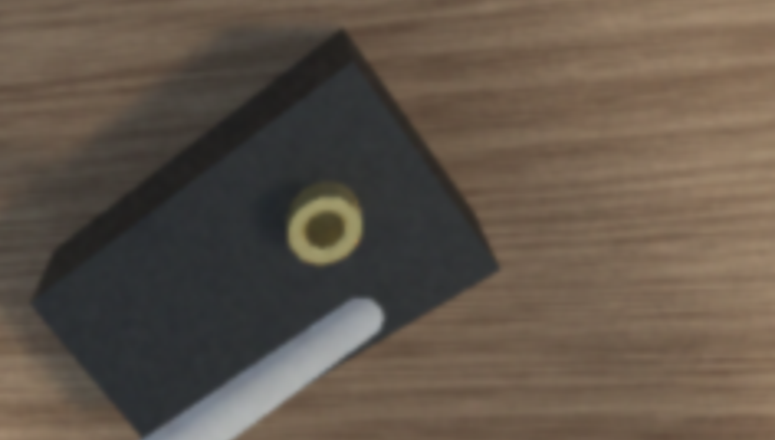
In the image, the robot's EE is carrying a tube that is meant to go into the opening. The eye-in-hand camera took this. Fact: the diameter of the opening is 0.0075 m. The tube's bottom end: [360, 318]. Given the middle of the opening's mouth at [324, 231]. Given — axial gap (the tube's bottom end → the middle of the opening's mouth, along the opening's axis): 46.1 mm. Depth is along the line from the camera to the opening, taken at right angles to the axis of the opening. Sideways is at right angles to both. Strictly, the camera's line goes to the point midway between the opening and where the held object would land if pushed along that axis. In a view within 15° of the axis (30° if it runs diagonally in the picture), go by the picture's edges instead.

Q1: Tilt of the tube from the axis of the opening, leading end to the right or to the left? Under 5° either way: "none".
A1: right

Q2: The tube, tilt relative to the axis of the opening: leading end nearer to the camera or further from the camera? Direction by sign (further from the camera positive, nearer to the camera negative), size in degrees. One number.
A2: 10
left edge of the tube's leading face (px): [340, 320]
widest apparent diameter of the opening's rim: 42 px
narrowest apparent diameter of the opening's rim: 35 px
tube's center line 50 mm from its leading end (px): [222, 416]
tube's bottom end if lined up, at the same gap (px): [334, 316]
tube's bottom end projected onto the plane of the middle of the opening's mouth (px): [346, 232]
